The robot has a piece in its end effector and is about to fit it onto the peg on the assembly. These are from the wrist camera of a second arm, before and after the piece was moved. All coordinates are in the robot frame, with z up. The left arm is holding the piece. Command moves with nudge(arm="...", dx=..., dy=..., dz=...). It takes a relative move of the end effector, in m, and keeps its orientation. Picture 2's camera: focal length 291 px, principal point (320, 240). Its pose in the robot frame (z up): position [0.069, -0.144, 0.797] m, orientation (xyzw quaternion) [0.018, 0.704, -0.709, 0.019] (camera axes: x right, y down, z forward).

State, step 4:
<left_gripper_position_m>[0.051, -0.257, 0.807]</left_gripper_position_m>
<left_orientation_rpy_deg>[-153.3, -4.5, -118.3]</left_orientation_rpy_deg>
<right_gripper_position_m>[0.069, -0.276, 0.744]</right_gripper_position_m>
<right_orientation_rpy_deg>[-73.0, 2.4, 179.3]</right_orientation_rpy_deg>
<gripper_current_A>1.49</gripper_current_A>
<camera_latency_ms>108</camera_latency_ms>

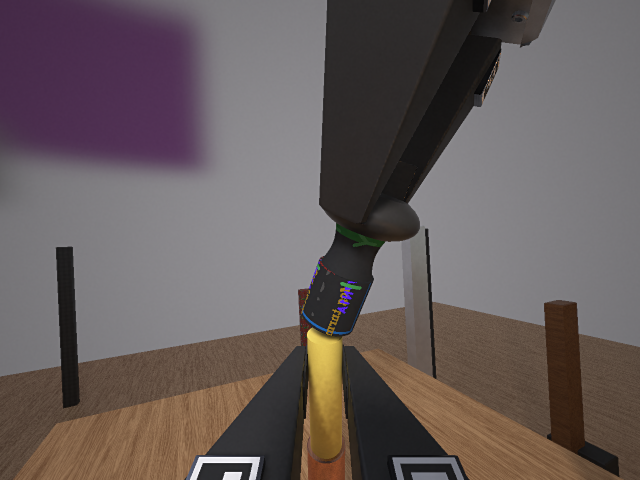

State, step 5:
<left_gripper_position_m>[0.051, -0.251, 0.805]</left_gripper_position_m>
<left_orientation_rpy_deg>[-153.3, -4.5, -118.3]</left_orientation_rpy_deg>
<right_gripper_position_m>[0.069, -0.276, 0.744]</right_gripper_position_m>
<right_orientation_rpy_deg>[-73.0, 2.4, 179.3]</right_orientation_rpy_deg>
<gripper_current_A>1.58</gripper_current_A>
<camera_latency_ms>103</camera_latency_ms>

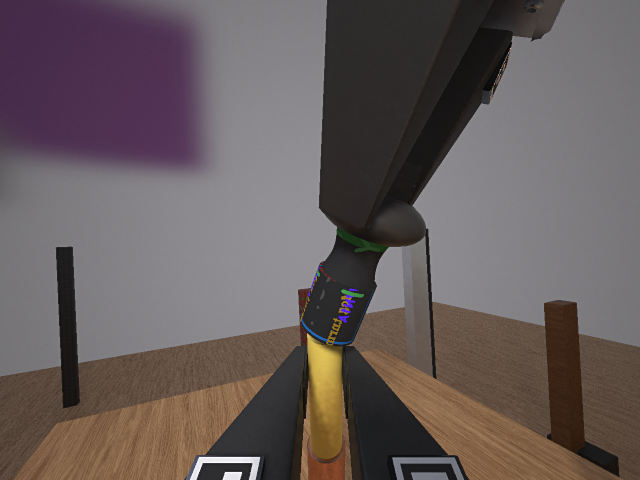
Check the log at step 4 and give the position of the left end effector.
[0.051, -0.257, 0.807]
